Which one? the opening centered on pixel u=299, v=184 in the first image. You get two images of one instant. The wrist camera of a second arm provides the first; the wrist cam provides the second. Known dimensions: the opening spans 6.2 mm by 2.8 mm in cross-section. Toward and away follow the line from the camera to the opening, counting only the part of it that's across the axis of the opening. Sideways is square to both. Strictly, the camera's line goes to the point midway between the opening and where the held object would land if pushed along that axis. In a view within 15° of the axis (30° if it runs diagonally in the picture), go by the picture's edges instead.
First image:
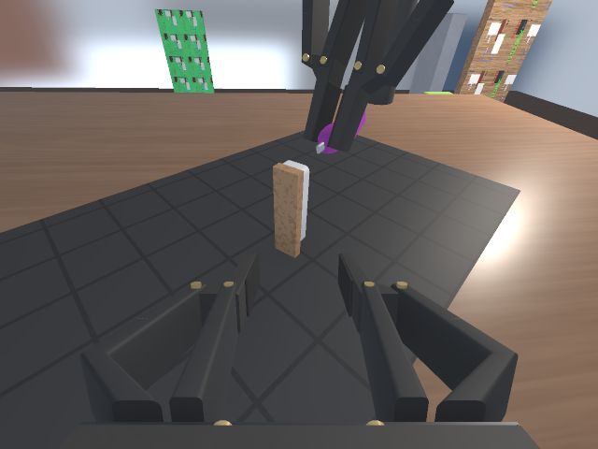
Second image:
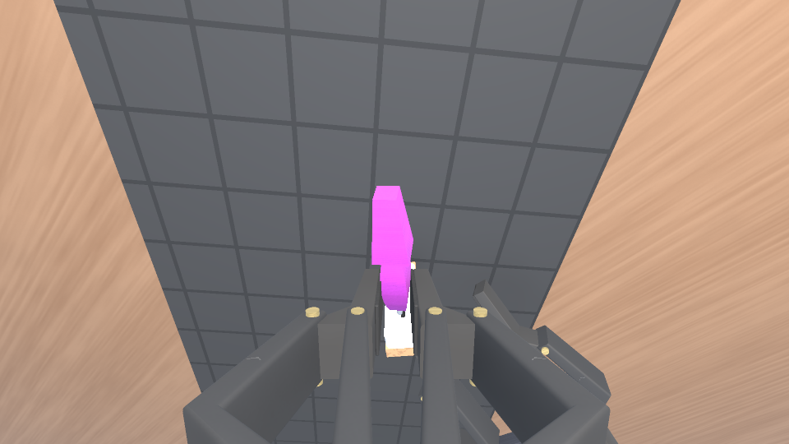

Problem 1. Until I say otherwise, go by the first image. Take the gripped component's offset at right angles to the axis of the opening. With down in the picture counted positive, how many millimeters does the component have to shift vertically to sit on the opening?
12.1 mm
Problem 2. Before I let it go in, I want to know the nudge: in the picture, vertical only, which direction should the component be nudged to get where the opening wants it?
Down
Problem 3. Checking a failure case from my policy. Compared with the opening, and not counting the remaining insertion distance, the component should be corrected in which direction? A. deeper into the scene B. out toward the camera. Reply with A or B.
A
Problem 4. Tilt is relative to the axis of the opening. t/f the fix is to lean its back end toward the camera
false
